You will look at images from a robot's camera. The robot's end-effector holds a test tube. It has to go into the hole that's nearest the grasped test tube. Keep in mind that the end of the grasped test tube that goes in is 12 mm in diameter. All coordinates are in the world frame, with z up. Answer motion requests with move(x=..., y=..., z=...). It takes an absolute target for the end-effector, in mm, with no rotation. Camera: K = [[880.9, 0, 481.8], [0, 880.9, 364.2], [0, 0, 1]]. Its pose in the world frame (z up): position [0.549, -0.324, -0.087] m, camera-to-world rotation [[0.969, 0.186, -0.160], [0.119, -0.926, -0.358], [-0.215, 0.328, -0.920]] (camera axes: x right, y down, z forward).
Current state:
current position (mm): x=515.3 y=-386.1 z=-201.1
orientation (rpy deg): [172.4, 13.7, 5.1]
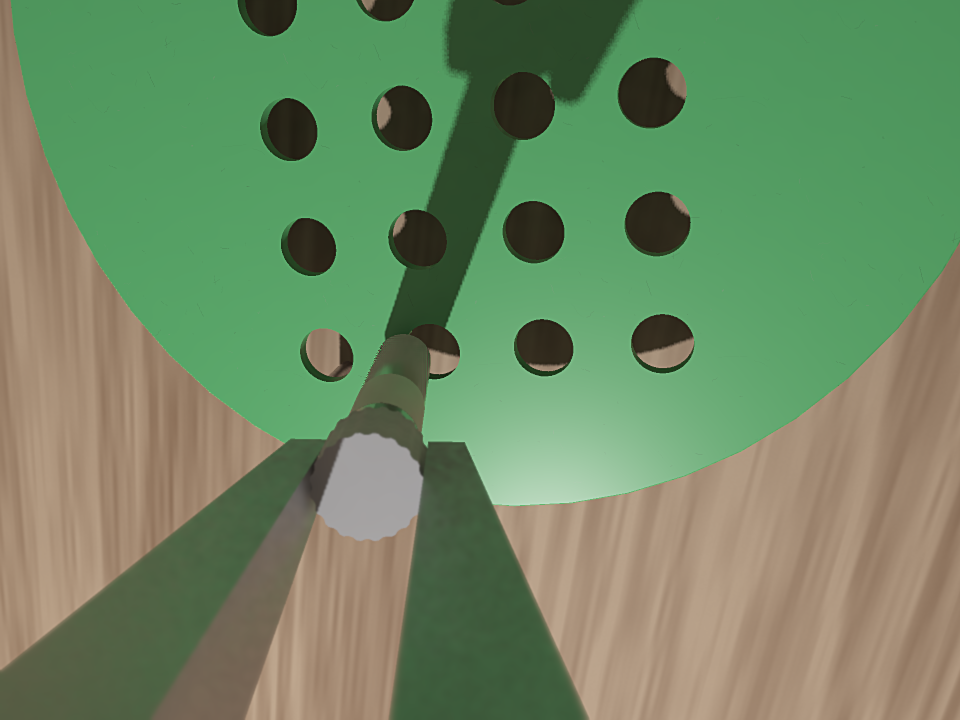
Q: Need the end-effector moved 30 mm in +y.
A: move(x=515.3, y=-356.1, z=-201.1)
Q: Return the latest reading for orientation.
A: [172.4, 13.7, 5.1]
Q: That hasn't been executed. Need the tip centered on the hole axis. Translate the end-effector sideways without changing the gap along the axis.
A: move(x=520.6, y=-384.1, z=-201.1)
